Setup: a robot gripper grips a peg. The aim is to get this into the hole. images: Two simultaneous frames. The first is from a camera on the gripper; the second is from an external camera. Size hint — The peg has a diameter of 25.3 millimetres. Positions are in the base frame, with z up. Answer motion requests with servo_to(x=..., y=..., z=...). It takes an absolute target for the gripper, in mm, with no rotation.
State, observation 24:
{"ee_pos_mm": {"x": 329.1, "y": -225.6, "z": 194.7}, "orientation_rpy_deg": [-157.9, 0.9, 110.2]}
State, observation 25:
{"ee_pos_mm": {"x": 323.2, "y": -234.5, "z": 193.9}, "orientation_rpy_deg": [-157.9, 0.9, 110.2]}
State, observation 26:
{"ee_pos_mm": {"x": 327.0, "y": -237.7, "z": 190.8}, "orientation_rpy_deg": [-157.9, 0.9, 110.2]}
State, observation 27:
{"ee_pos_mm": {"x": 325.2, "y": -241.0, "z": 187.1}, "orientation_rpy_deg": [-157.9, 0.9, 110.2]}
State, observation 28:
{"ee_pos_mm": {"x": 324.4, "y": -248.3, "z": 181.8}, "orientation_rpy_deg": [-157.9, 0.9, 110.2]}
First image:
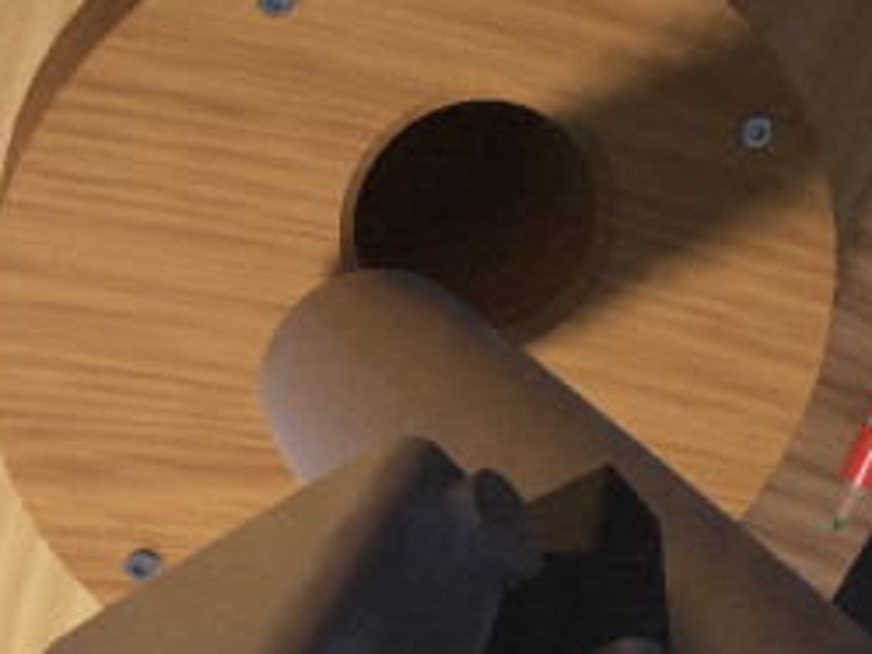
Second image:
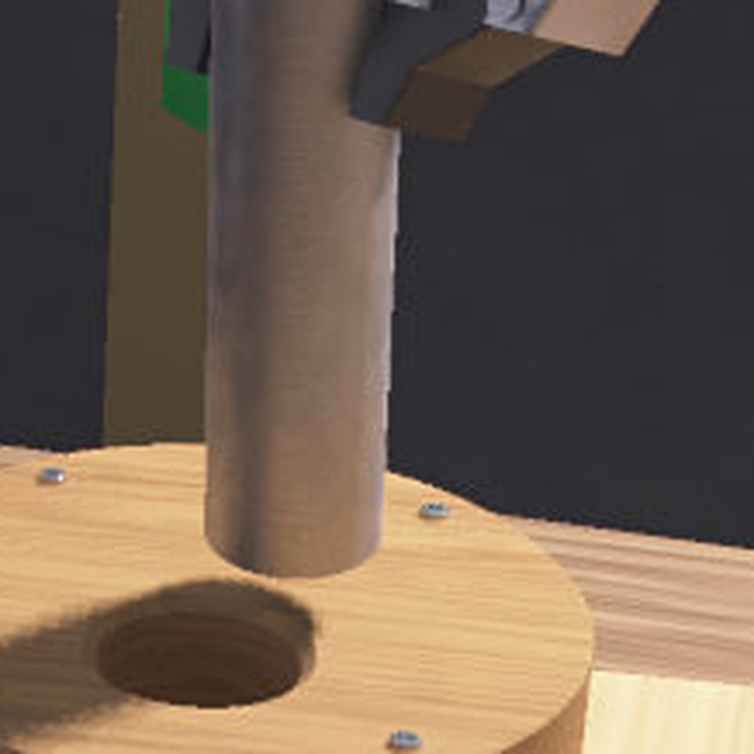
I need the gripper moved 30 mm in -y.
servo_to(x=324.4, y=-278.3, z=181.8)

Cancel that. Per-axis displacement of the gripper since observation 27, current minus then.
{"x": -0.8, "y": -7.3, "z": -5.3}

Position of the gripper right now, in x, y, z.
{"x": 324.4, "y": -248.3, "z": 181.8}
